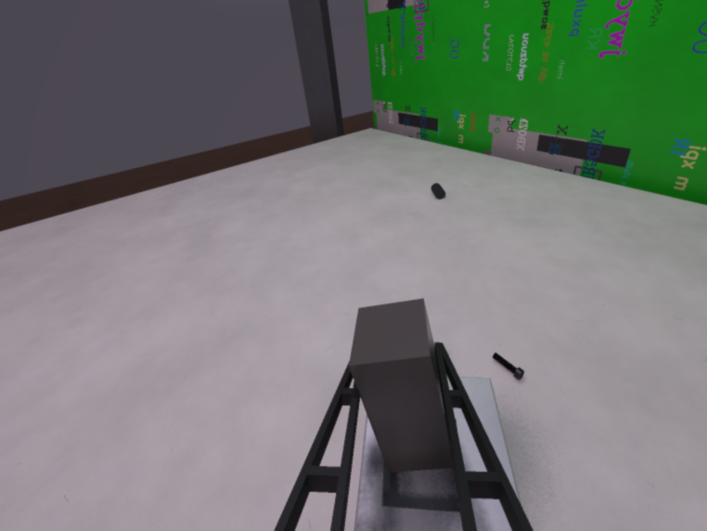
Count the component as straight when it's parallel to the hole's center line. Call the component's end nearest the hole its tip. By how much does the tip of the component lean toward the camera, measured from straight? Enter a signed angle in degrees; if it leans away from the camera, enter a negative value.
4.2°

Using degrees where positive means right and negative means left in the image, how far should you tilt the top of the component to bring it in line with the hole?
9.5°

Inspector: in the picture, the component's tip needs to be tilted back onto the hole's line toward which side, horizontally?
Left

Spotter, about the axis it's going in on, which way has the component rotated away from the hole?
Counterclockwise

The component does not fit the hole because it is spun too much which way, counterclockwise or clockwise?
counterclockwise

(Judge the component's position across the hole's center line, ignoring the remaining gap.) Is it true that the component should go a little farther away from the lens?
No

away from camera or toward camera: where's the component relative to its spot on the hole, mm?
away from camera, 7.7 mm

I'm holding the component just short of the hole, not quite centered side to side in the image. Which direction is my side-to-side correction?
Rightward.

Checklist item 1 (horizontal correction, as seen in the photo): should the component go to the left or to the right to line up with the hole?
Right
